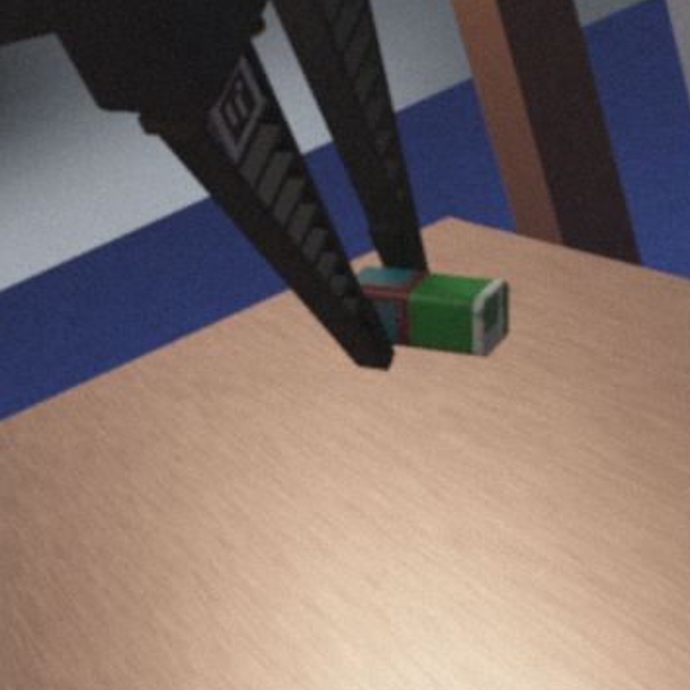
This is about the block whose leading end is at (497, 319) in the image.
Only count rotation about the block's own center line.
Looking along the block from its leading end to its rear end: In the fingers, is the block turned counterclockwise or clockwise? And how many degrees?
clockwise, 30°

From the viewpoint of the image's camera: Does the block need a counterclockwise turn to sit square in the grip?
yes
